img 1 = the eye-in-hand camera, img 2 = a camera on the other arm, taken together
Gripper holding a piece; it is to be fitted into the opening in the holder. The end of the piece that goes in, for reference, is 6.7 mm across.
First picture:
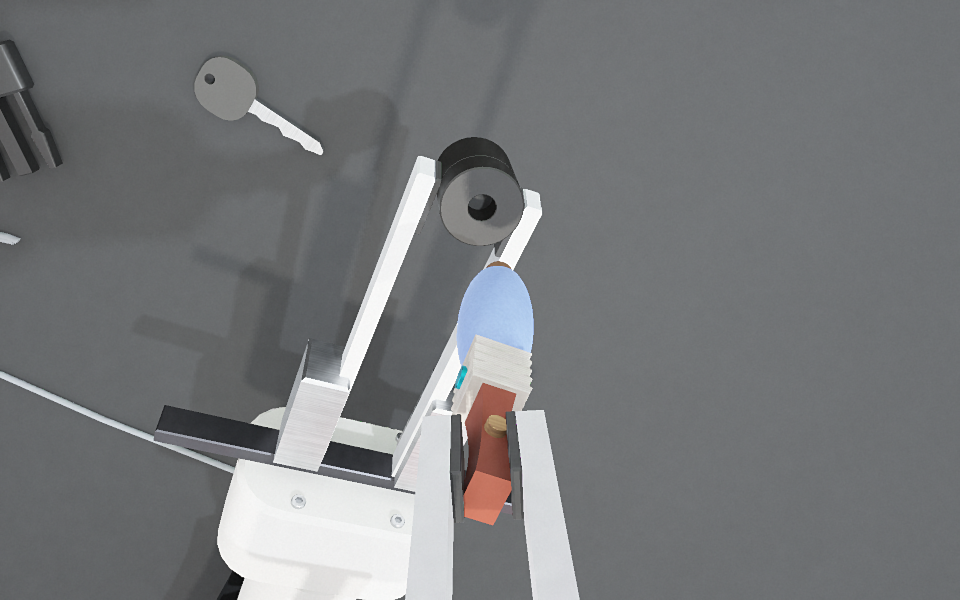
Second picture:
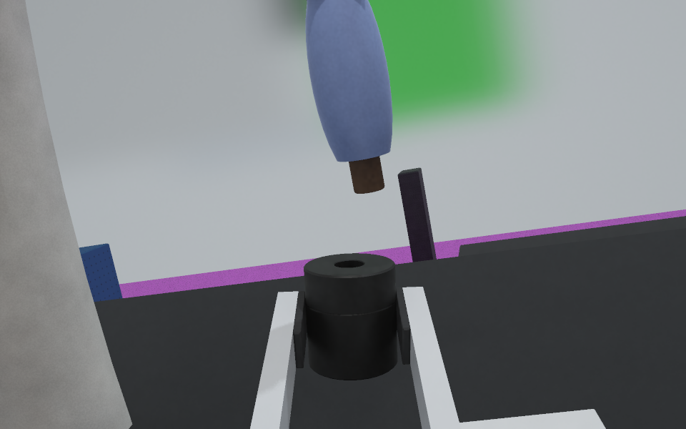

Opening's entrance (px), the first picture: (482, 208)
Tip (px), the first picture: (498, 273)
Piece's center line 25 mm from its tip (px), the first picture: (495, 328)
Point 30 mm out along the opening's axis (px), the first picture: (496, 261)
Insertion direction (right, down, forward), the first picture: [-0.10, -0.48, 0.87]
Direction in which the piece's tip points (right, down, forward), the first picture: [0.05, -0.49, 0.87]
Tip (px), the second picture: (369, 190)
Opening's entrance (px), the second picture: (349, 263)
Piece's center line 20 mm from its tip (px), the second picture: (352, 96)
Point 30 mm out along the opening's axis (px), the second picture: (343, 133)
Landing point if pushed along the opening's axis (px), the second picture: (372, 271)
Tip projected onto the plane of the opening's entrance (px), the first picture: (490, 240)
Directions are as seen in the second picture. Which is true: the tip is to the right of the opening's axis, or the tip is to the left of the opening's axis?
Right
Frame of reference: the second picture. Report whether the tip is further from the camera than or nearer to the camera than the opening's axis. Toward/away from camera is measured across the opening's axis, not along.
Nearer
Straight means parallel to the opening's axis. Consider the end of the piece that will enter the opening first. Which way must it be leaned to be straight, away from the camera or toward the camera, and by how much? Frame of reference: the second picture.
Toward the camera, 3.4°
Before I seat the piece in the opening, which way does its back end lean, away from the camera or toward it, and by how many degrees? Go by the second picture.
Toward the camera, by 3.4 degrees.
